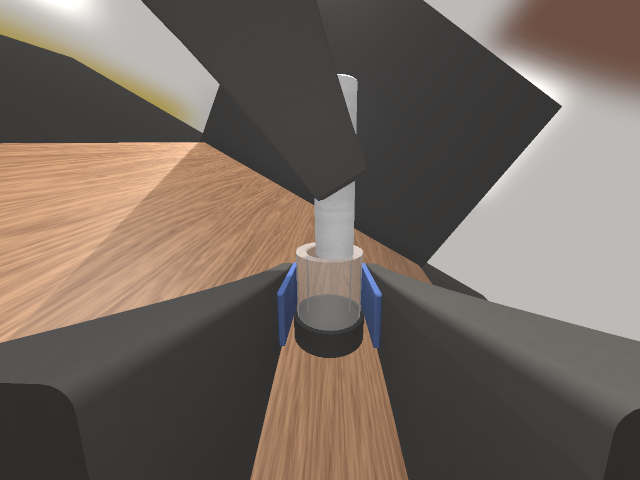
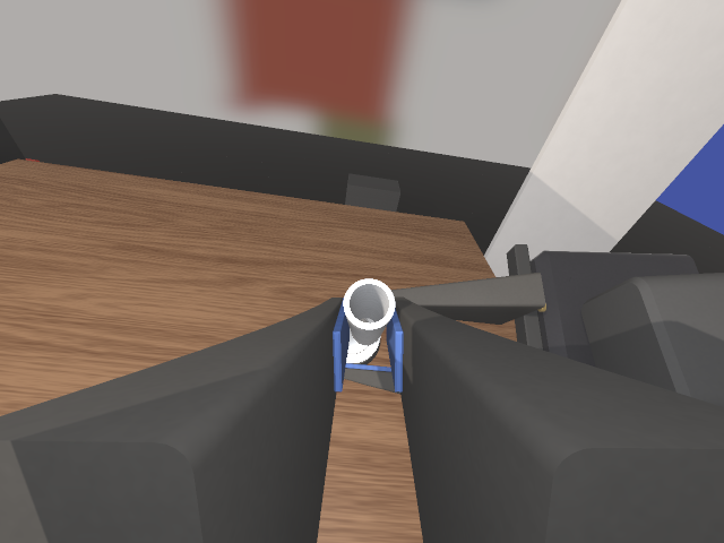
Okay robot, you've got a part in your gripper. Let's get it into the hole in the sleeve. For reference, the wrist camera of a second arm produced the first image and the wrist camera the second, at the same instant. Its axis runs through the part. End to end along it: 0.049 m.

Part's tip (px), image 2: [366, 329]
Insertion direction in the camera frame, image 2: [0.02, 0.36, 0.93]
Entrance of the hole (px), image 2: [352, 333]
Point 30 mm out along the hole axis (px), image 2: [348, 320]
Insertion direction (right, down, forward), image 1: [0.01, 0.97, 0.25]
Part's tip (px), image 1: [334, 253]

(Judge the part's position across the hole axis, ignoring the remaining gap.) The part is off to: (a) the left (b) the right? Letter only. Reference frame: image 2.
b

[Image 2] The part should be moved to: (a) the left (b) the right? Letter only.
a
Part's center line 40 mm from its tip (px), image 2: [368, 310]

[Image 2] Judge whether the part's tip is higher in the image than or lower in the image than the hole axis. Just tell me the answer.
Higher

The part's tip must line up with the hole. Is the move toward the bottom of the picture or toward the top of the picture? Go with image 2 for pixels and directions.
Down
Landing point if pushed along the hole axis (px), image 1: [334, 256]
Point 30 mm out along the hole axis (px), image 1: [329, 161]
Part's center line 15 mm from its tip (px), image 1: [334, 207]
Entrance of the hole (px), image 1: [329, 250]
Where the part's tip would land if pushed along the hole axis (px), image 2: [366, 330]
